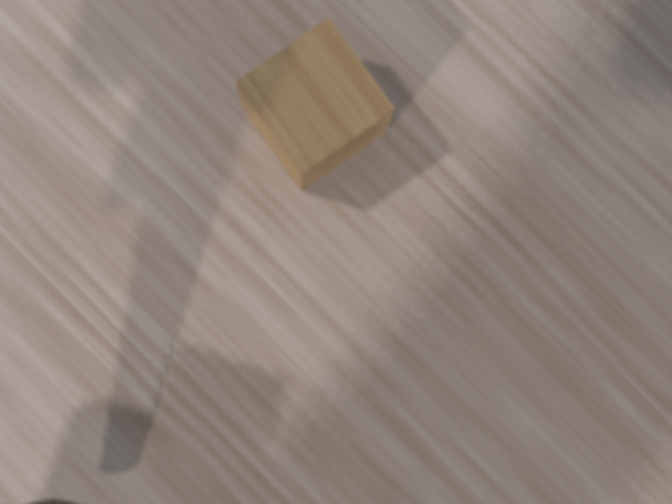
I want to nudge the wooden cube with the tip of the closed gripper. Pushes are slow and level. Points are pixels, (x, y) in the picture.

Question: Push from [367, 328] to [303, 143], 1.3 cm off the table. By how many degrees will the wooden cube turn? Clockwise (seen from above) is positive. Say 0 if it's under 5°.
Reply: 45
